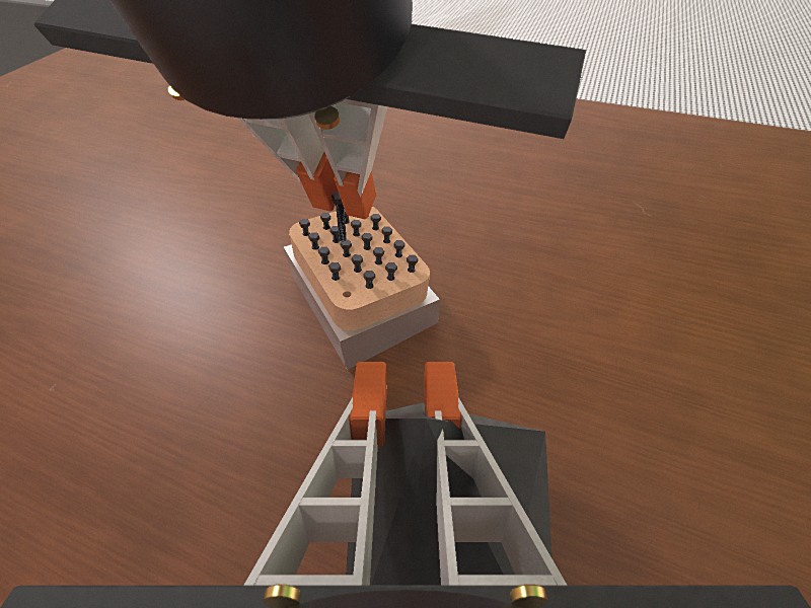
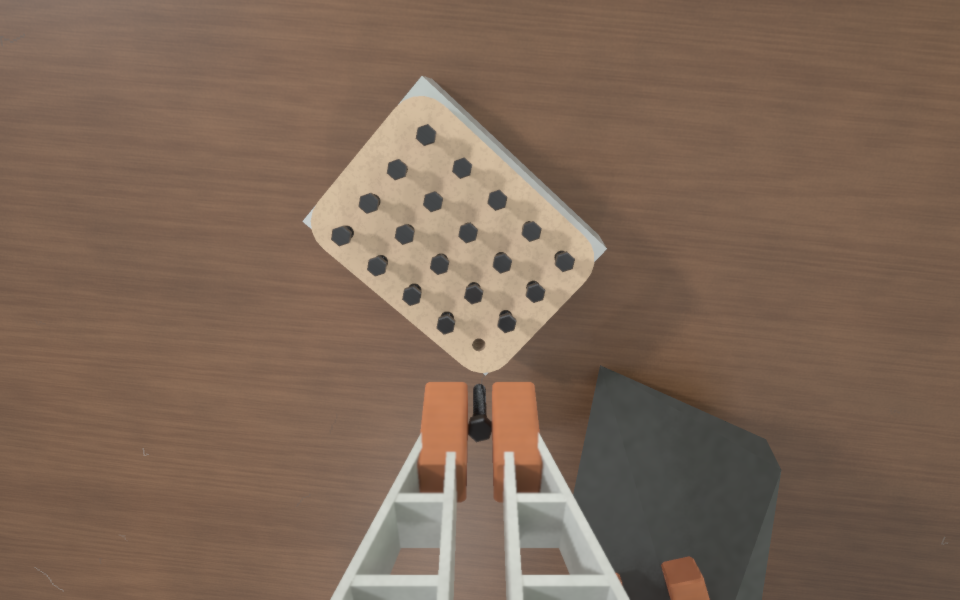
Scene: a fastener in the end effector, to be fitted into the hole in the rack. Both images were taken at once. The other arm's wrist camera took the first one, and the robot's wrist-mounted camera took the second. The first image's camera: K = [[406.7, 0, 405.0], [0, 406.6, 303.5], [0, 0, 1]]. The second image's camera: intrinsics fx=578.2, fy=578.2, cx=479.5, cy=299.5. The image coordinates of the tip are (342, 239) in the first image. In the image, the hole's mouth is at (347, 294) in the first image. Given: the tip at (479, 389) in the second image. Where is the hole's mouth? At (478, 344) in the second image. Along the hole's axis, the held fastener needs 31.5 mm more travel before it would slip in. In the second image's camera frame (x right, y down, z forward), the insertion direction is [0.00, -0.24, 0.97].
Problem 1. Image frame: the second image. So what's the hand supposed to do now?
It's lined up and straight, so push it straight in.
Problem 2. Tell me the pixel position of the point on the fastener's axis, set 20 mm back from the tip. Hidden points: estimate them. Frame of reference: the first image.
(338, 195)
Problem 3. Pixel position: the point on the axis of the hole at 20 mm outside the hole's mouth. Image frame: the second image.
(479, 370)
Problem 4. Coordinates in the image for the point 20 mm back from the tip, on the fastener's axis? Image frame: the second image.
(479, 430)
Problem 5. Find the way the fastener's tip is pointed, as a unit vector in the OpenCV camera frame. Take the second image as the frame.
[-0.01, -0.26, 0.97]
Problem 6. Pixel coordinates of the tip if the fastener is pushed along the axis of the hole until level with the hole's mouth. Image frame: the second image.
(478, 345)
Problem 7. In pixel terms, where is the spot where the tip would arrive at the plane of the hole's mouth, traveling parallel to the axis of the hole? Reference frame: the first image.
(346, 294)
